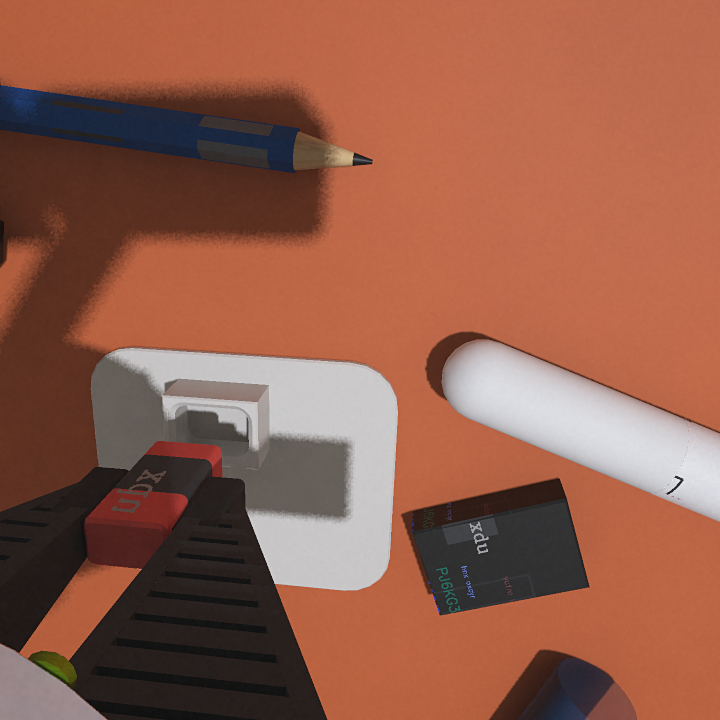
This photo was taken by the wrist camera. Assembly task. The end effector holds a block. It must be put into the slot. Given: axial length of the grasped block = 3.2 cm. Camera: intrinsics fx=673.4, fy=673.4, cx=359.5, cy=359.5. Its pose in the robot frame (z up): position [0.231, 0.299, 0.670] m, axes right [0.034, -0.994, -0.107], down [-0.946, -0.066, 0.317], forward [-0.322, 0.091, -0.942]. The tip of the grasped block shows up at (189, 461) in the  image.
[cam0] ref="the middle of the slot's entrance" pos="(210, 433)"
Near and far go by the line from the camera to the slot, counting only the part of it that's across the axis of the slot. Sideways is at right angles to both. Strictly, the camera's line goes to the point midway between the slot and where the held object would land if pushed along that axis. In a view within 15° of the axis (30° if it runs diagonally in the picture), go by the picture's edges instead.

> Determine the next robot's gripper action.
It's lined up and straight, so guide it straight in.

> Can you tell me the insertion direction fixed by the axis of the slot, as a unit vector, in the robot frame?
[0.00, 0.00, -1.00]

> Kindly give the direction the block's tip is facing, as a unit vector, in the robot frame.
[0.00, 0.00, -1.00]

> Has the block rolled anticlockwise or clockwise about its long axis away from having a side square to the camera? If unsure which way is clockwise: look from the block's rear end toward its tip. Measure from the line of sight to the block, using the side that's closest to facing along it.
anticlockwise

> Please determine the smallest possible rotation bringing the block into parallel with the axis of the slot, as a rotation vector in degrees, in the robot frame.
[0, 0, 0]
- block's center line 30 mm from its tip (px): (129, 540)
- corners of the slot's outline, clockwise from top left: (172, 406), (246, 412), (247, 460), (175, 454)

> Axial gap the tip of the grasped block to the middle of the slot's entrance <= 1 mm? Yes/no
no
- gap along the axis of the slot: 14.4 mm
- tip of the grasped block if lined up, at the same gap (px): (189, 461)
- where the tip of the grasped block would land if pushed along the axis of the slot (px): (210, 433)
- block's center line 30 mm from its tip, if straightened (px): (129, 540)
